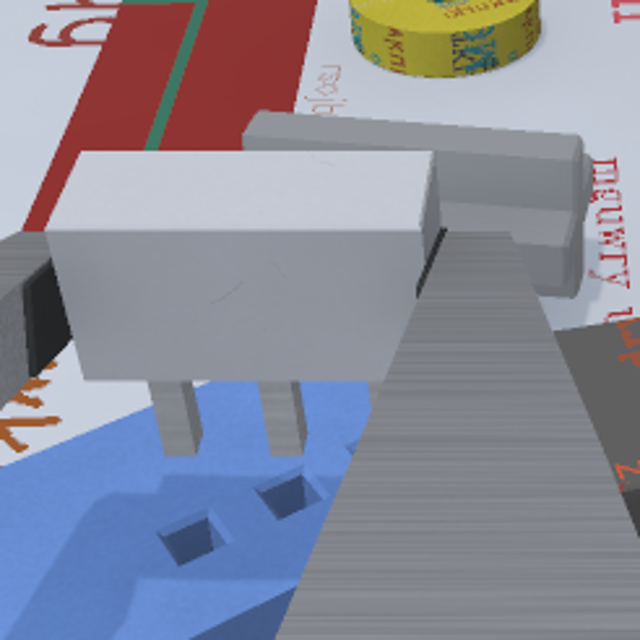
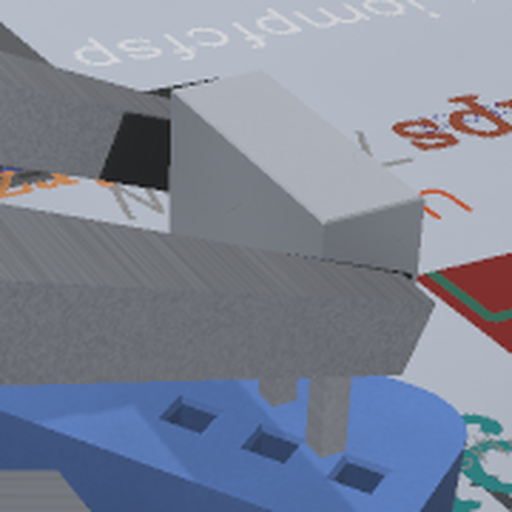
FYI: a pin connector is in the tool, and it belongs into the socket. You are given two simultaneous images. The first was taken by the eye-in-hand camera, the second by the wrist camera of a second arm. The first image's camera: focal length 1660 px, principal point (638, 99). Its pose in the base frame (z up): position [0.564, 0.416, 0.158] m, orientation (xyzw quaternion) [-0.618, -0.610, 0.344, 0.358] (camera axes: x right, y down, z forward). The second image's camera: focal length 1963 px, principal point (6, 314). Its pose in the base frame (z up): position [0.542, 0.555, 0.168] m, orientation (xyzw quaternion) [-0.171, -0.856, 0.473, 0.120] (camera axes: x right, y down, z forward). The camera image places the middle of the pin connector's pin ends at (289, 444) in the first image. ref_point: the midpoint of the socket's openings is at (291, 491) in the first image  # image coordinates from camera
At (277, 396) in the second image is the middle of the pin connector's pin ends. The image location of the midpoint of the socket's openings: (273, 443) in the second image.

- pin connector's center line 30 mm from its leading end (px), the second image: (288, 191)
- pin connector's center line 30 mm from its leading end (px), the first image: (254, 240)
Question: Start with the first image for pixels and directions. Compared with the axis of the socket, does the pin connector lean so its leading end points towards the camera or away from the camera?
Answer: away
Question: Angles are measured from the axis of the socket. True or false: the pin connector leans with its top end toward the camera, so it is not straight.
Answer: True
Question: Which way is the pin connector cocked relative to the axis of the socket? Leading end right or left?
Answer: right
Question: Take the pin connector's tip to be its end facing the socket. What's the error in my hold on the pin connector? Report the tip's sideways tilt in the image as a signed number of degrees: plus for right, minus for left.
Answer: 1.7°
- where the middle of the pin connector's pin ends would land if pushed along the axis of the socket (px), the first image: (296, 497)
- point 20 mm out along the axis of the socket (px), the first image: (274, 357)
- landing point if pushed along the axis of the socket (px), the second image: (270, 448)
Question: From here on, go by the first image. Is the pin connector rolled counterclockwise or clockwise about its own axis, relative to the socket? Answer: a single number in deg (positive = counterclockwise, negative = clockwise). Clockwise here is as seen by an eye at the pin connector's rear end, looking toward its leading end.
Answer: -36.6
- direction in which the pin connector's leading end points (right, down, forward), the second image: [0.03, 0.84, 0.54]
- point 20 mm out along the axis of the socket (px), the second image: (292, 314)
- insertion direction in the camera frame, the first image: [-0.01, 0.86, 0.51]
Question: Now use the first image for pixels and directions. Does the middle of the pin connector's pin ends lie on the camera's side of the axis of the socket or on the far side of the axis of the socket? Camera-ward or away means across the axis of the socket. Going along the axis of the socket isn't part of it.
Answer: camera's side
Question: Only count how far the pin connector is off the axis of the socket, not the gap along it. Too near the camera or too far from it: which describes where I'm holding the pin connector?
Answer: Too near the camera.
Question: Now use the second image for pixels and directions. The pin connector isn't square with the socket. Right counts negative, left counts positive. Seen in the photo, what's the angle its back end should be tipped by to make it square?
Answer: -3.9°
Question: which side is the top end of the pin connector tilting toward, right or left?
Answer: left
